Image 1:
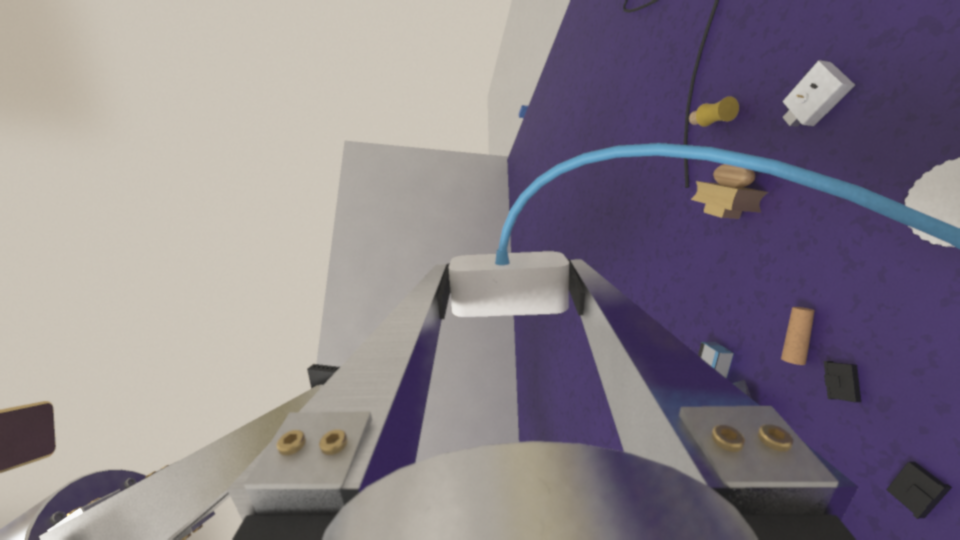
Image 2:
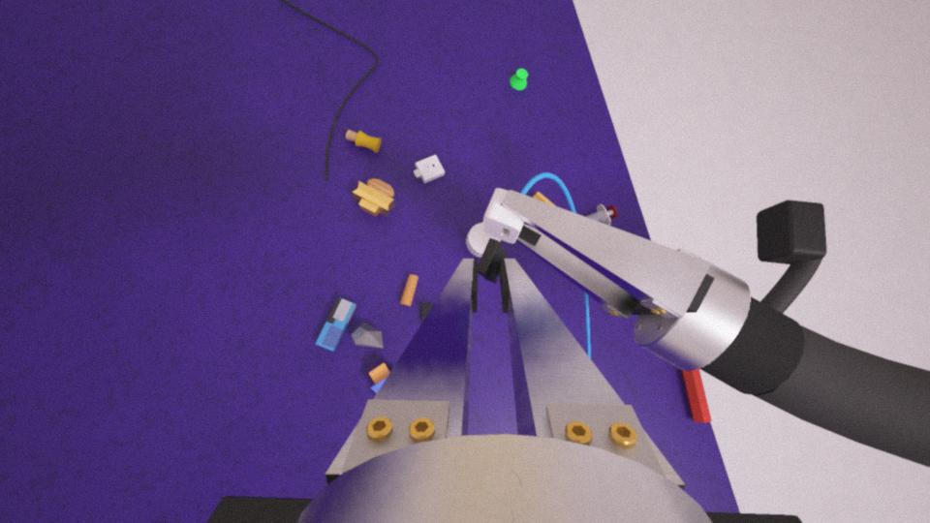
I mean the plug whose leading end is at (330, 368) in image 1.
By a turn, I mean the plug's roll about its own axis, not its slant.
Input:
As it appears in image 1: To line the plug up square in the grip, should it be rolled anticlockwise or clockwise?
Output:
Anticlockwise
